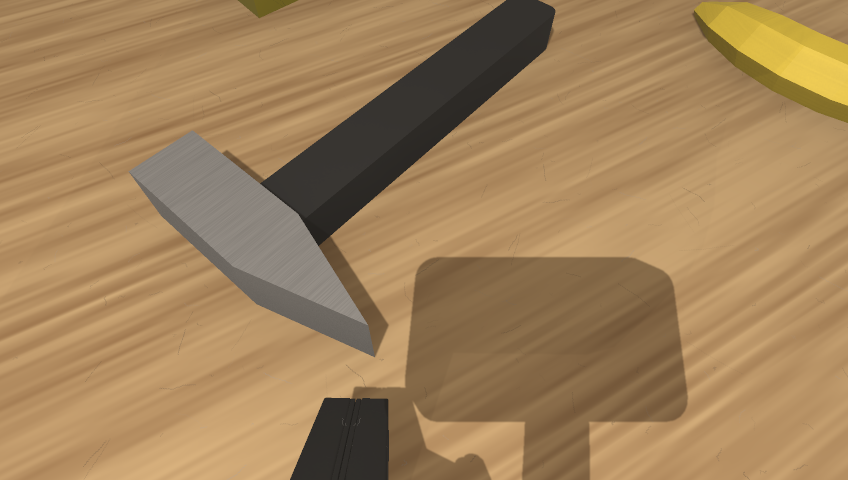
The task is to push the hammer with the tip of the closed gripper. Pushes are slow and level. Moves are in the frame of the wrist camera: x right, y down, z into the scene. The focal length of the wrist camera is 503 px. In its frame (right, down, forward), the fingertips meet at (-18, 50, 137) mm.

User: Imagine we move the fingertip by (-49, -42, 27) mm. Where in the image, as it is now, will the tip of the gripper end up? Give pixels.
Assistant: (218, 264)

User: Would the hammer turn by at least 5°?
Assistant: No.
